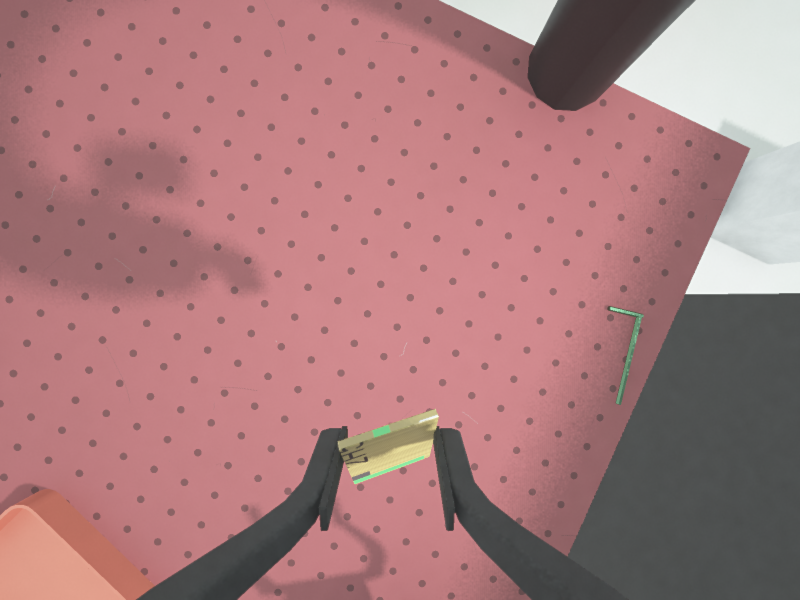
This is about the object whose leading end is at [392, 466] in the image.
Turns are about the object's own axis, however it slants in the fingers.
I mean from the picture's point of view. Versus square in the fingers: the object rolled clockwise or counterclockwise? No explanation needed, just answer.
Counterclockwise
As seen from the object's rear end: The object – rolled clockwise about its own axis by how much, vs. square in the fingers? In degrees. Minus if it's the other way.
-18
